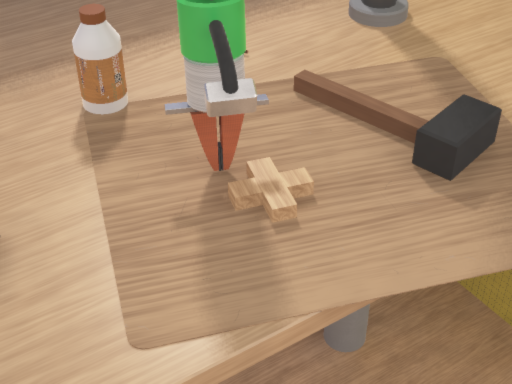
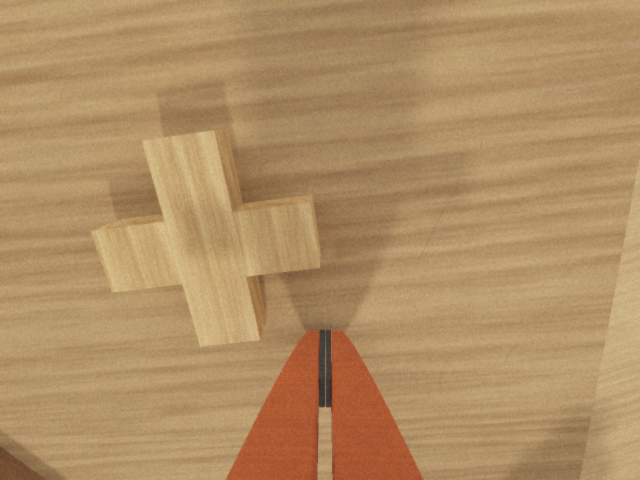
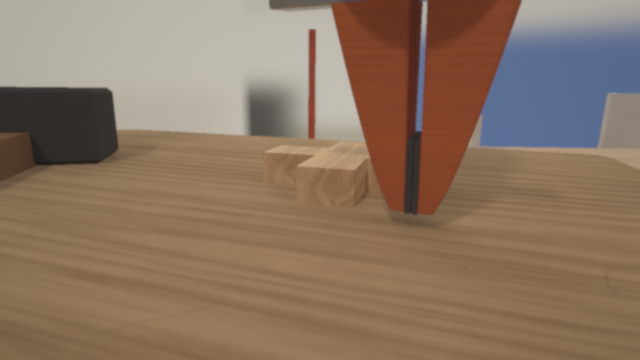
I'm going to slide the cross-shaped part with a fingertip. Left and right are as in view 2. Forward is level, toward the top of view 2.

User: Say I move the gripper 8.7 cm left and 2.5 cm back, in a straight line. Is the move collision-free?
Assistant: Yes.
